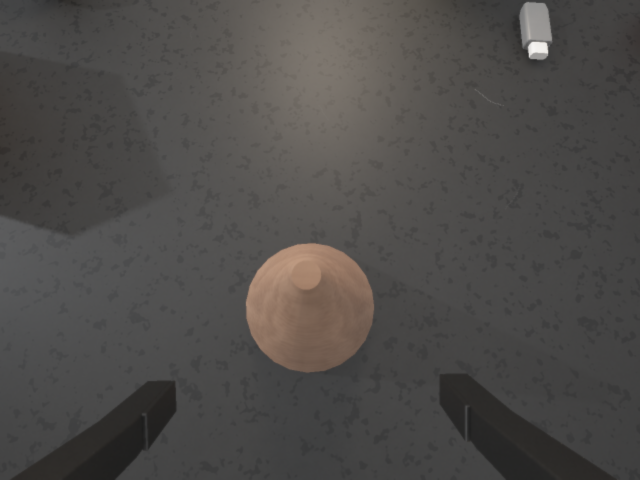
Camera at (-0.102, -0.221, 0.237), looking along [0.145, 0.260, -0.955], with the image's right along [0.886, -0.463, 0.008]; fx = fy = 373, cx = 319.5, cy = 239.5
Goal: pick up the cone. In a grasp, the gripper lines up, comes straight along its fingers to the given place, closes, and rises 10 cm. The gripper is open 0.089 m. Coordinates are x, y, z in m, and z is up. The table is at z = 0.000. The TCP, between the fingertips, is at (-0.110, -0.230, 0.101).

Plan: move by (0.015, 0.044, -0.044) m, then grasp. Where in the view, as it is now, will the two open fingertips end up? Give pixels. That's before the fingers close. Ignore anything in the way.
(206, 285) and (388, 281)

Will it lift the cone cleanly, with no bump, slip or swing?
Yes.

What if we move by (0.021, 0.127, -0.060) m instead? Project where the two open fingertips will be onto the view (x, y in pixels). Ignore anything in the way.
(168, 159) and (320, 157)

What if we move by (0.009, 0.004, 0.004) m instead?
(192, 370) and (458, 364)

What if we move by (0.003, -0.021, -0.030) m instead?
(231, 435) and (452, 429)

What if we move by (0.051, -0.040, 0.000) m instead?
(366, 433) and (633, 425)
